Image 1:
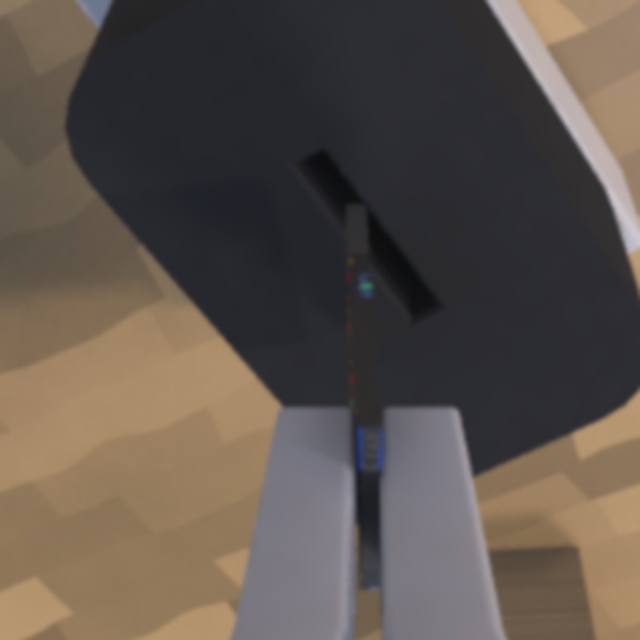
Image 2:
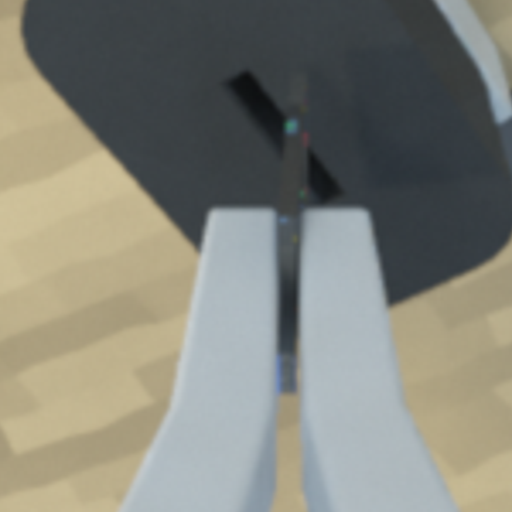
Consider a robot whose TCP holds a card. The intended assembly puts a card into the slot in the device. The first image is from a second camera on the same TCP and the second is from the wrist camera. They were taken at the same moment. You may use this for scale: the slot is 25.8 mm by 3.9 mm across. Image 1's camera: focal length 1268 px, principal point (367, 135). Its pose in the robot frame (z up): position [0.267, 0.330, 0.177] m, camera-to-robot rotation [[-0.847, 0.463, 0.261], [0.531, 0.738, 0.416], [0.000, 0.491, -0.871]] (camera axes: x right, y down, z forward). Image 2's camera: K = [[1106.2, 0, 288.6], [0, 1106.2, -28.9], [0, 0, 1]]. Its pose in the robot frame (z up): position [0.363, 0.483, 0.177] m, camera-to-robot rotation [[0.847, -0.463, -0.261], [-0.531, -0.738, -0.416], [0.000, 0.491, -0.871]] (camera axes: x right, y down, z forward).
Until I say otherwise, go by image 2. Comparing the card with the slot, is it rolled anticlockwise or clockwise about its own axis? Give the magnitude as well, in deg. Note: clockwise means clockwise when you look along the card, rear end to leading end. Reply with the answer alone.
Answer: clockwise, 32°
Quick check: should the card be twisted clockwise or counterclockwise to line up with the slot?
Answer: counterclockwise
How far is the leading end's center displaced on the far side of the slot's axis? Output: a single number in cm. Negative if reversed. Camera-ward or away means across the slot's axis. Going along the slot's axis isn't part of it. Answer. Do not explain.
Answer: -0.27
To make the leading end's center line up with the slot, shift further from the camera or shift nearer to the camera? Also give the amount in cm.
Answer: further, 0.27 cm
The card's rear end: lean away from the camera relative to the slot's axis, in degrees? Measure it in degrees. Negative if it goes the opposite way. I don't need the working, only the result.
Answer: -6
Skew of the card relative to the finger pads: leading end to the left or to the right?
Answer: right
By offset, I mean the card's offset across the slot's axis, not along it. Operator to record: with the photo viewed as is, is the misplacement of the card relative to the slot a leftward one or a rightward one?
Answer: Rightward
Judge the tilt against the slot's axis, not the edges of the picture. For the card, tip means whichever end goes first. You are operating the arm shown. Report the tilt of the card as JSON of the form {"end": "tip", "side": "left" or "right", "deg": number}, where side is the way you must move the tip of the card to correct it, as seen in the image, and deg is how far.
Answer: {"end": "tip", "side": "left", "deg": 3}
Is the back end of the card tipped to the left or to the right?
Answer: left
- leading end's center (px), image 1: (356, 284)
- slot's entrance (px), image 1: (369, 239)
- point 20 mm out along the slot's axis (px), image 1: (369, 347)
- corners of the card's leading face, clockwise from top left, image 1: (346, 203), (365, 203), (365, 358), (347, 359)
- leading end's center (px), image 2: (299, 150)
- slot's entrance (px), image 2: (287, 142)
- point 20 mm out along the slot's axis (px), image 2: (287, 242)
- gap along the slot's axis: 0.53 cm
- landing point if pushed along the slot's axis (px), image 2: (298, 126)
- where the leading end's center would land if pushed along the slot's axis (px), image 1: (356, 258)
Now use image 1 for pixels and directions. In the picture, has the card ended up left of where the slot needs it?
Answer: Yes
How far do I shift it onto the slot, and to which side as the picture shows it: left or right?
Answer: 1.5 mm to the right
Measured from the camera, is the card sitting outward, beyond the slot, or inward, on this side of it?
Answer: Outward
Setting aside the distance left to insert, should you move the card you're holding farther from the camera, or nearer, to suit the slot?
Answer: Nearer
